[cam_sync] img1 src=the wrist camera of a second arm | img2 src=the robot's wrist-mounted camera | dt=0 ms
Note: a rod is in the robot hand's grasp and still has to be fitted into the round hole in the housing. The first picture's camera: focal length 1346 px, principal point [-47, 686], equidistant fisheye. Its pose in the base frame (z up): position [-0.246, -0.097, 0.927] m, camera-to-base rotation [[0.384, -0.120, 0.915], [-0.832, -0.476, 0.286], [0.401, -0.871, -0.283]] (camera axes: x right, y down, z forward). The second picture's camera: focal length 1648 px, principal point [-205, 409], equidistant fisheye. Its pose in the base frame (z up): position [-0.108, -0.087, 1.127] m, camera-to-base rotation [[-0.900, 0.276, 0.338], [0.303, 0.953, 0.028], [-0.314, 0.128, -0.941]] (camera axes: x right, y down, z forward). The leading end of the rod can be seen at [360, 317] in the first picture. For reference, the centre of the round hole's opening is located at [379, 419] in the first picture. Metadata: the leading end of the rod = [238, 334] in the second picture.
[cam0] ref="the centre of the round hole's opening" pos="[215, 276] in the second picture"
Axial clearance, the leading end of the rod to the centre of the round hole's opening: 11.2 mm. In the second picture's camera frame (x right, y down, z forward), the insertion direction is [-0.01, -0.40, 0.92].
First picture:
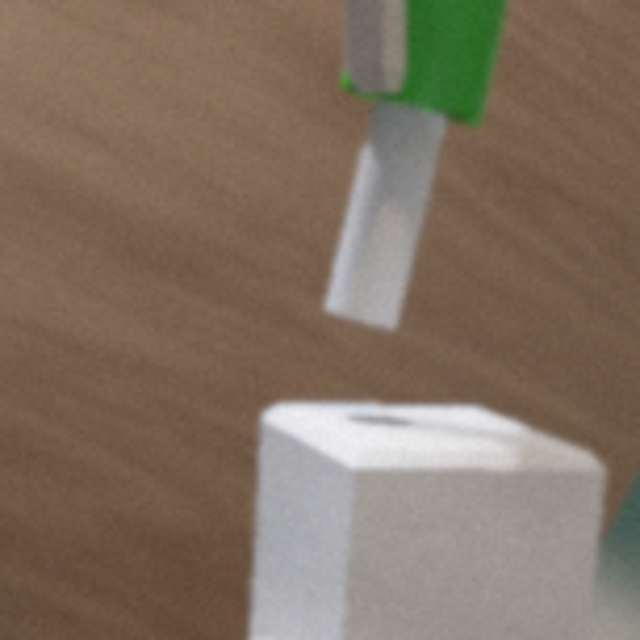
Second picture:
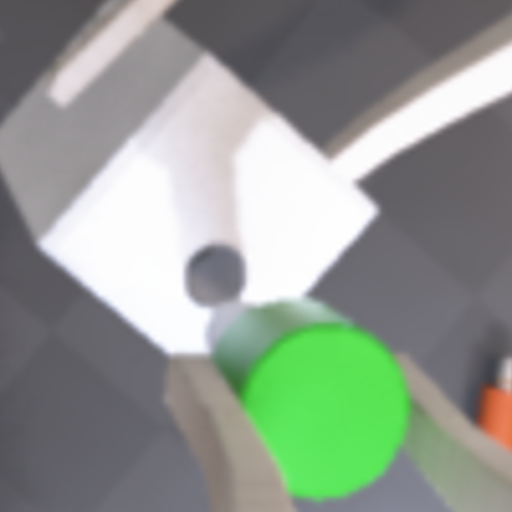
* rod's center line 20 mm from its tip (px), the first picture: [402, 144]
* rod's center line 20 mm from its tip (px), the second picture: [276, 369]
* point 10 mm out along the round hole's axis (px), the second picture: [237, 305]
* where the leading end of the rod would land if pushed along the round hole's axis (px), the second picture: [213, 301]
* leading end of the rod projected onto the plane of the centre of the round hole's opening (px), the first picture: [356, 416]
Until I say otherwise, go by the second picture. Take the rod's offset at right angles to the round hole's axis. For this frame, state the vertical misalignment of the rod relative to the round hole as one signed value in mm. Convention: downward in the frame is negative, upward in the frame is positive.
-3.0 mm
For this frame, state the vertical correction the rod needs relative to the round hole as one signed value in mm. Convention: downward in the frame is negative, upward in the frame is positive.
+3.0 mm
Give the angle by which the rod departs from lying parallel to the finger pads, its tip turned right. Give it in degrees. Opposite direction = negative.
4.8
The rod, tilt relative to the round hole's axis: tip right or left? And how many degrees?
4.6 deg right
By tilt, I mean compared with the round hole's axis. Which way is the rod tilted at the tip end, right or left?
Right
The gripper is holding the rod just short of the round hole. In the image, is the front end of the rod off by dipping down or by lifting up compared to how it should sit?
down
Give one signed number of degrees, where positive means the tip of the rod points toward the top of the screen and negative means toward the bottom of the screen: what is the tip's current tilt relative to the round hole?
-10.9
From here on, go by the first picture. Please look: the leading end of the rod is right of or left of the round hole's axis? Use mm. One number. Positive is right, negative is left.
-2.7
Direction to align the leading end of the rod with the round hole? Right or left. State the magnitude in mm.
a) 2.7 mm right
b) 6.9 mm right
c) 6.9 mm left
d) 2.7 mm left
a
